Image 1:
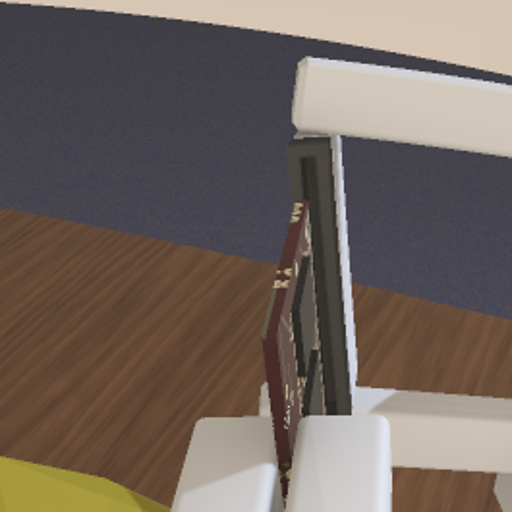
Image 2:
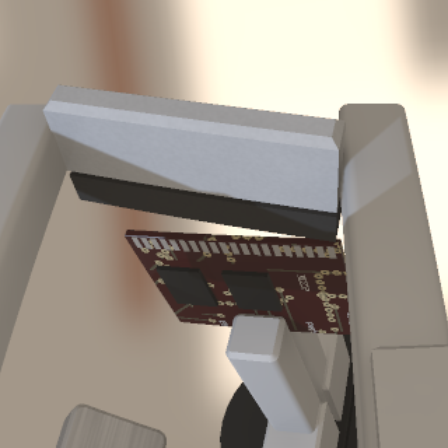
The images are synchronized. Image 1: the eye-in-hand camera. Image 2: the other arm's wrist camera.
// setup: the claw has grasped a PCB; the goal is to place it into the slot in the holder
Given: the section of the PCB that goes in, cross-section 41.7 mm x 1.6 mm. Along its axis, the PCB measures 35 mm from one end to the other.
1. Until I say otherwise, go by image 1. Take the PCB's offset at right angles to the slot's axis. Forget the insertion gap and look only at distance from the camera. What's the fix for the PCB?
Move it toward the camera.

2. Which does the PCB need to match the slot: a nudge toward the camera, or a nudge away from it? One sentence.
It needs a nudge toward the camera.

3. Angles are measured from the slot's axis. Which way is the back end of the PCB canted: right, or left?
It's canted right.

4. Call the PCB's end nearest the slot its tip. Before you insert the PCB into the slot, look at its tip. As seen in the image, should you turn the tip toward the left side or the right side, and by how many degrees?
The right side, 3 degrees

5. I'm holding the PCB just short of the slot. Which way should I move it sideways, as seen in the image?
Left.

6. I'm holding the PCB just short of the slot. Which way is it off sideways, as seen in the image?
Right.

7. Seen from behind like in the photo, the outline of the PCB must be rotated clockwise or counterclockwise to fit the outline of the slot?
counterclockwise

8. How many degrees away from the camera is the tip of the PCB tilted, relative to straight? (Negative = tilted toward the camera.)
-9°
